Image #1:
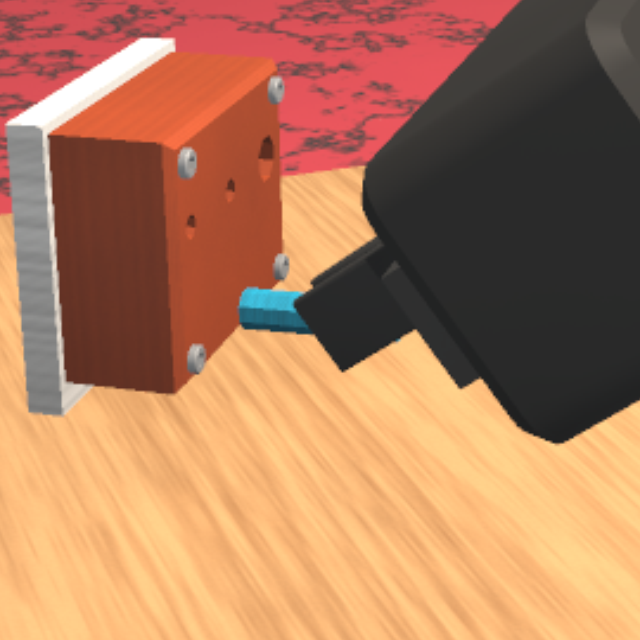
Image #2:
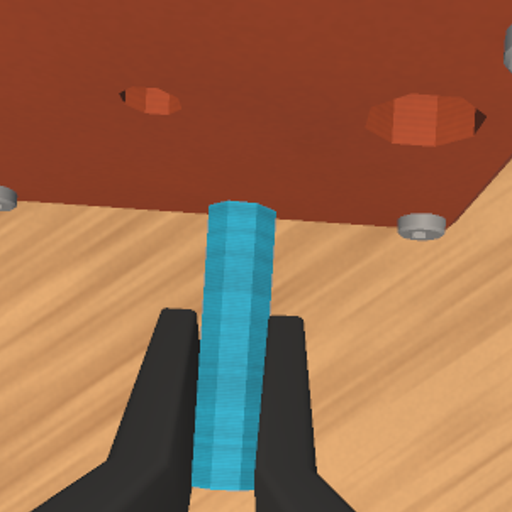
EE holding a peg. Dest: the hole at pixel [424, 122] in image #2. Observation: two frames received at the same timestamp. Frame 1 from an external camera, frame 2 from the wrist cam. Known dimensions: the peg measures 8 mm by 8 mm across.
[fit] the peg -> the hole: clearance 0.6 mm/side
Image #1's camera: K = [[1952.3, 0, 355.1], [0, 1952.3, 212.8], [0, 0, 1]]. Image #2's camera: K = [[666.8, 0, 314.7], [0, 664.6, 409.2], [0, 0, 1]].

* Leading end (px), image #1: (245, 308)
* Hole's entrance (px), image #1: (266, 158)
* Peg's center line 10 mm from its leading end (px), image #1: (290, 312)
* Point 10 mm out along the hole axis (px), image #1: (311, 161)
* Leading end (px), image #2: (242, 212)
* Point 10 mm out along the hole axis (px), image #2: (416, 245)
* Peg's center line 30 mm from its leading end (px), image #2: (227, 458)
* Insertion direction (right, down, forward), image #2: [0.06, -1.00, 0.00]
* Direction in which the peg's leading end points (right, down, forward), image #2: [0.06, -1.00, 0.02]
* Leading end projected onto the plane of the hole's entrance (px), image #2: (242, 210)
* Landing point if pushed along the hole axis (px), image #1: (244, 308)
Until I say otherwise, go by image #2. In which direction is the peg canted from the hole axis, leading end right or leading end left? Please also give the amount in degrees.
0°
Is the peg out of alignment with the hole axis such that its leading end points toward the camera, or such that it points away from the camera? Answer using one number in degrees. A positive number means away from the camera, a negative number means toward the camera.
+1
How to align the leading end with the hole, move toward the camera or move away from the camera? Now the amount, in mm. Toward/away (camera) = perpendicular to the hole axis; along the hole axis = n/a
Toward, 27 mm
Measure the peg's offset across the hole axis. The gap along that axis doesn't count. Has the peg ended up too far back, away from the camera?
Yes
